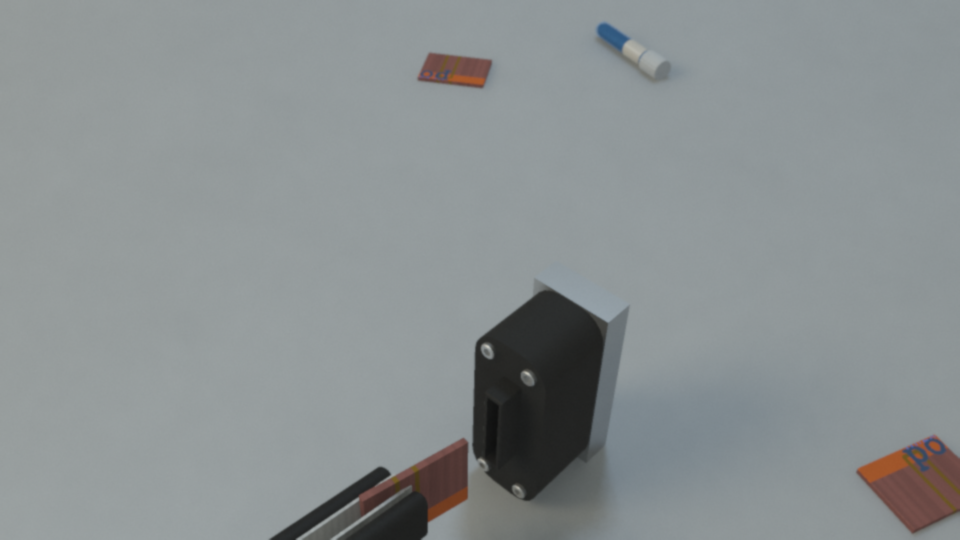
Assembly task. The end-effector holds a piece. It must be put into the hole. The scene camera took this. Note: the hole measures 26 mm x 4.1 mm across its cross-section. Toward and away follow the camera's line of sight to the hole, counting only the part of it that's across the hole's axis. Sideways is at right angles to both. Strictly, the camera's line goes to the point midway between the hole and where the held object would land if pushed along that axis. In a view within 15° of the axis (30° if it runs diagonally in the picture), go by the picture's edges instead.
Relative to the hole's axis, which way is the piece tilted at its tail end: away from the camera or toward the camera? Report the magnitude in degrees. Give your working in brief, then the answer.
If it were straight, the piece would be seen about 64° from end-on
It's seen about 69° from end-on
Its tail end leans 69 - 64 = 5° away from the camera, so its leading end points toward the camera
=> Away, 5°

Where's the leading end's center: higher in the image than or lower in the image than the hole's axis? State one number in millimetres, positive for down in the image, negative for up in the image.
+2.8

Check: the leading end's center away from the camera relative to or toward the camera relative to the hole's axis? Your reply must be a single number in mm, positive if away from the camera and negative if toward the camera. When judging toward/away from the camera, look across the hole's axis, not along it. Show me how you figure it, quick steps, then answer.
Leading end at (466, 468), hole at (491, 432)
Gap along the axis ≈ 10.8 mm
Pushed straight in, it lands at (493, 445)
Its miss has a component of 7.2 px away from the camera
Scale that way ≈ 1.75 px/mm
Offset = 7.2 / 1.75 = 4.1 mm
=> +4.1

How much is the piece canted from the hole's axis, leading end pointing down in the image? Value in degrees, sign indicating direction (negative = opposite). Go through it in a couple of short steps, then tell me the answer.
Leading end at (466, 468)
10 mm back along its center line: (435, 486)
If it were straight, that would be at (440, 491)
The difference has a component of 7.0 px up in the image
At about 3.84 px/mm, that's 7.0 / 3.84 = 1.8 mm
Its tail end leans asin(1.8 / 10) = 10° that way, so its leading end points down in the image
=> +10

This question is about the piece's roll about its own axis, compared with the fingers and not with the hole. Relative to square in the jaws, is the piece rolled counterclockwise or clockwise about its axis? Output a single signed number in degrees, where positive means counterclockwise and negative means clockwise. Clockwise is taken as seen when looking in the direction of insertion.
-5
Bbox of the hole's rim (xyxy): [484, 397, 498, 465]
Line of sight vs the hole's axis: 61°
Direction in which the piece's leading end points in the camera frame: [0.81, -0.37, 0.46]
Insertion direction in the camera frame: [0.67, -0.48, 0.56]
